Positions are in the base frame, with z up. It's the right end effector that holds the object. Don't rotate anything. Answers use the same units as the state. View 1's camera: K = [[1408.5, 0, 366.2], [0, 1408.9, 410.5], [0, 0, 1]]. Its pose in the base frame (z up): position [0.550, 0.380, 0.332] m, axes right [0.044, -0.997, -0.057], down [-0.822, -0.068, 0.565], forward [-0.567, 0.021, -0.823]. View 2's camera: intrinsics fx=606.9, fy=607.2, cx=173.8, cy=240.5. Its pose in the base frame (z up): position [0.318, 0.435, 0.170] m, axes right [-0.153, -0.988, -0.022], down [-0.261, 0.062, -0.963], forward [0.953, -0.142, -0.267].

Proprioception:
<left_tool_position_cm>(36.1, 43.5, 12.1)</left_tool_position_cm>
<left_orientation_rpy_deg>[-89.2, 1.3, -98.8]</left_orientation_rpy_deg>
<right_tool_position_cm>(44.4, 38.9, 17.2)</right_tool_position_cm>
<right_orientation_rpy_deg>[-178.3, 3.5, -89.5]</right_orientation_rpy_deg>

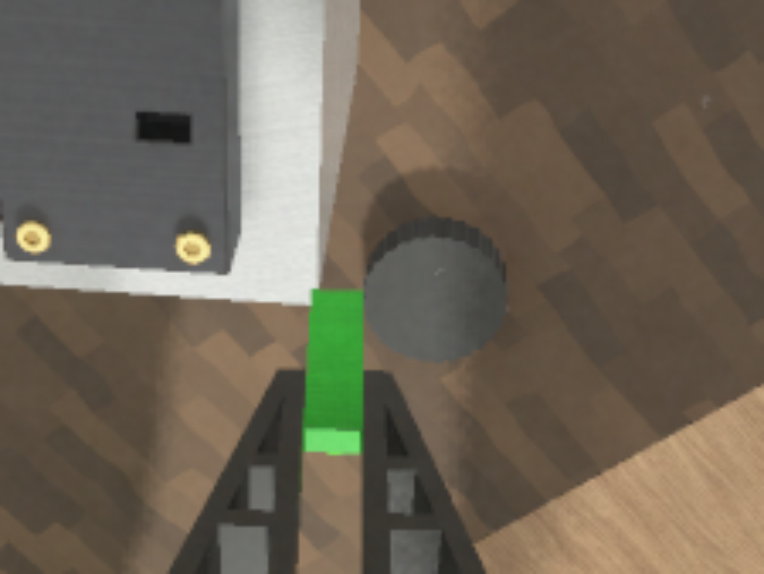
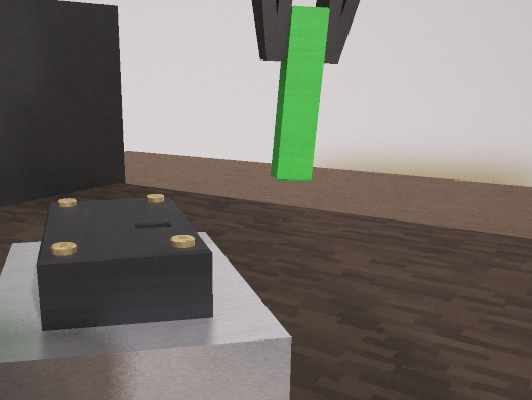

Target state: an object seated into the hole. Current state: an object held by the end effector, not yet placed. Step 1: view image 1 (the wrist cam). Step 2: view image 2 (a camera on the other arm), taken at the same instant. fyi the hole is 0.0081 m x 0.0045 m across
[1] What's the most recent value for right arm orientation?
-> [-178.3, 3.5, -89.5]
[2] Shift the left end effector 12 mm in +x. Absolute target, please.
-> (37.3, 43.5, 12.1)
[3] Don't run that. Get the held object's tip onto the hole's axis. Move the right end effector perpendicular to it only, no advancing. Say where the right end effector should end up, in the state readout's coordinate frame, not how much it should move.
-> (46.4, 41.7, 17.2)
